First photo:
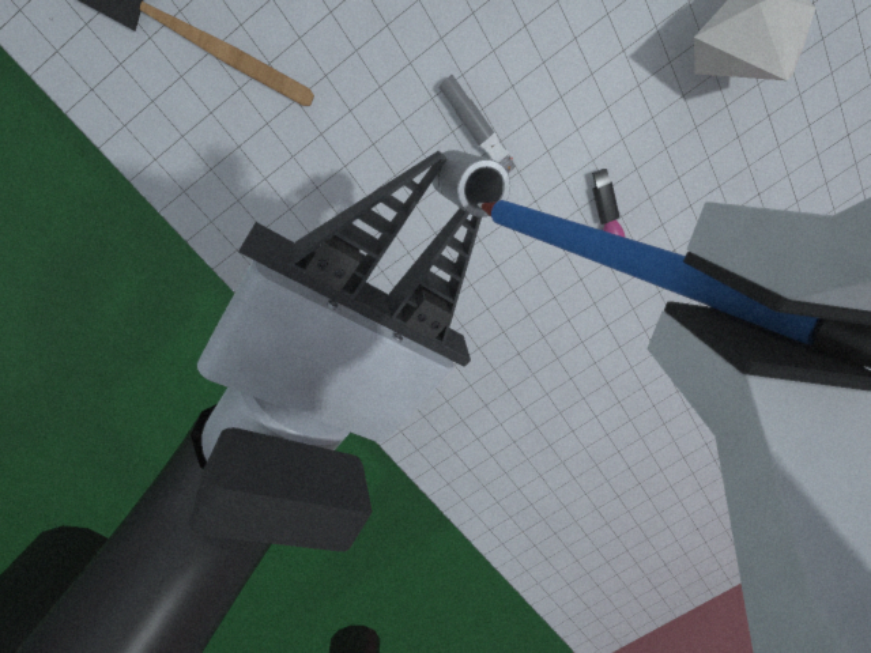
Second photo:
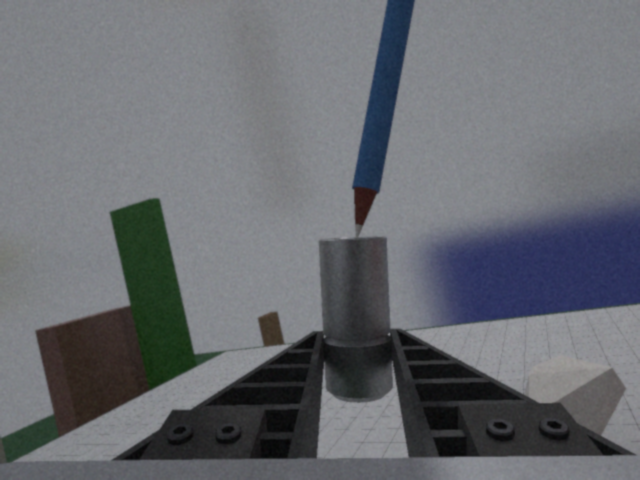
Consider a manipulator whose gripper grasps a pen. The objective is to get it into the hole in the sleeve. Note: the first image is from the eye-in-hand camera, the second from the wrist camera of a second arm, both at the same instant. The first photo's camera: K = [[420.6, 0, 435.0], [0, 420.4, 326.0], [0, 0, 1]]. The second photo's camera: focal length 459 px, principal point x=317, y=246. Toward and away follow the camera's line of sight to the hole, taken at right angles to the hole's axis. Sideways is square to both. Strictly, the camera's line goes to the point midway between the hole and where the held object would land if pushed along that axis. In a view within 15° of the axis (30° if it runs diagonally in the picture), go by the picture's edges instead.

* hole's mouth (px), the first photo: x=484, y=189
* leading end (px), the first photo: x=478, y=204
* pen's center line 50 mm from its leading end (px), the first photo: x=585, y=241
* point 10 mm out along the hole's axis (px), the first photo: x=494, y=193
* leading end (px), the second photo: x=356, y=237
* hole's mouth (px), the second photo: x=352, y=237
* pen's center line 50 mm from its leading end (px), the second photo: x=389, y=63
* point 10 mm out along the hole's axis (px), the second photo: x=350, y=202
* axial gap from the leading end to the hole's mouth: 0.03 cm
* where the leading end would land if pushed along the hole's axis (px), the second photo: x=356, y=237
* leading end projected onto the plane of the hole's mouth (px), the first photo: x=478, y=204
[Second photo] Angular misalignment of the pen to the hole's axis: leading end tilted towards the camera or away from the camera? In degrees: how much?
towards, 8 degrees
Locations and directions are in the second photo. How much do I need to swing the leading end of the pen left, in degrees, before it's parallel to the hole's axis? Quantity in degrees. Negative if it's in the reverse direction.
-13
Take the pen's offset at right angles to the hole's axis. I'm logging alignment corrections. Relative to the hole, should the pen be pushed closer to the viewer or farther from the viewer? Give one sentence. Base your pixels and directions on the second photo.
It should be pushed farther from the viewer.
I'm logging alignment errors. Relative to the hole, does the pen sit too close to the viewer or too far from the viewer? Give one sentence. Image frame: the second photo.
It sits too close to the viewer.
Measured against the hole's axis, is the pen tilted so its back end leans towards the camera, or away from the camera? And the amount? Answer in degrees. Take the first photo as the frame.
away, 14 degrees
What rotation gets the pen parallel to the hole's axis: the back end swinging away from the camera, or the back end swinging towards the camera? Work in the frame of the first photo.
towards
